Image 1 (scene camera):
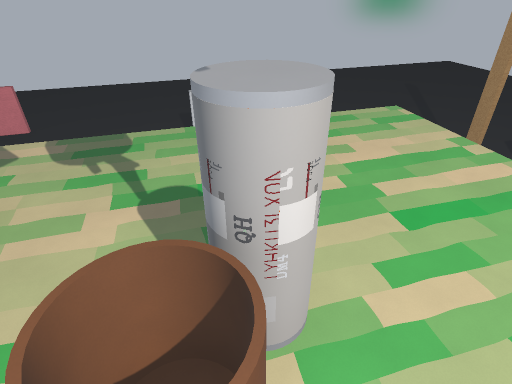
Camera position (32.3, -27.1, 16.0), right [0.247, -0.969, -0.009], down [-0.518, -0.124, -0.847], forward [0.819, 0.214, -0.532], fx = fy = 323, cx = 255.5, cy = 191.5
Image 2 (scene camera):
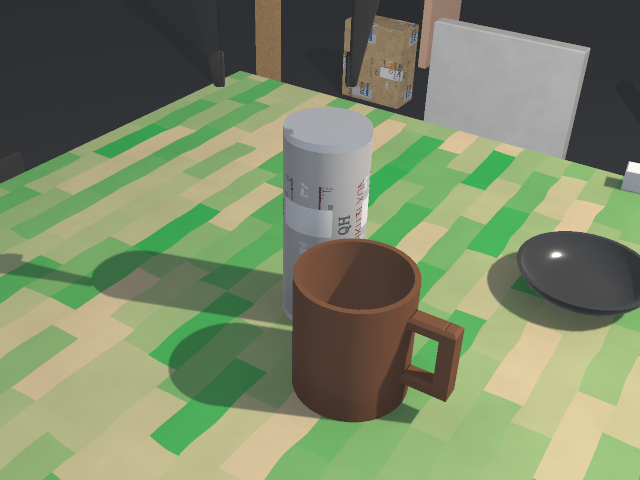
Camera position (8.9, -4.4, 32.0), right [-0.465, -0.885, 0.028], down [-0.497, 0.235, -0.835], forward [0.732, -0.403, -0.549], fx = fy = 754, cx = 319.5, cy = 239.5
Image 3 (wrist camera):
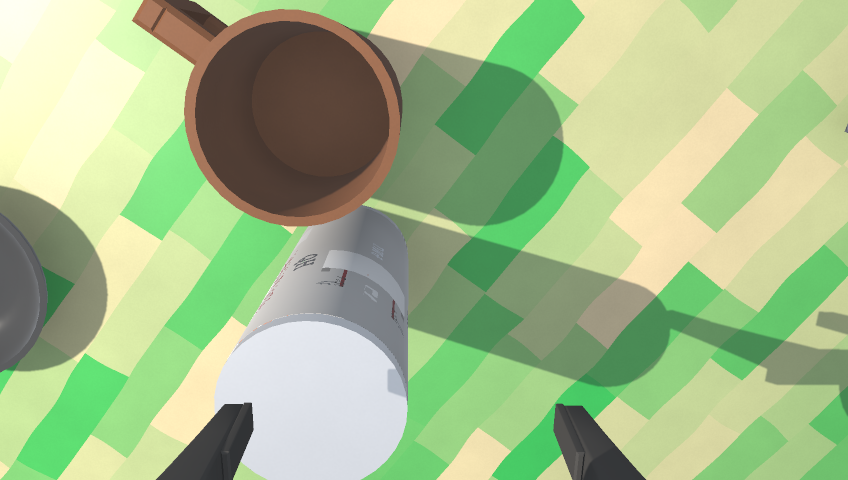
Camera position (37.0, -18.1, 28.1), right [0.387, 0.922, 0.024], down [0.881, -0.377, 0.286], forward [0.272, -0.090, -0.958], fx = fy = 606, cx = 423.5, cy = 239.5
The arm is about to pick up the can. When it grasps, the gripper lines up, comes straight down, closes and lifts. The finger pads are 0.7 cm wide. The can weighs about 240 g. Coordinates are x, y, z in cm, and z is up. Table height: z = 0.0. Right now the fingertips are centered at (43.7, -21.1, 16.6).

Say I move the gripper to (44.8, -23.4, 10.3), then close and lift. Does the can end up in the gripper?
No.

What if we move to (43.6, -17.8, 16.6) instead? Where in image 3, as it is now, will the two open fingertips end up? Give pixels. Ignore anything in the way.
(390, 354) and (697, 356)
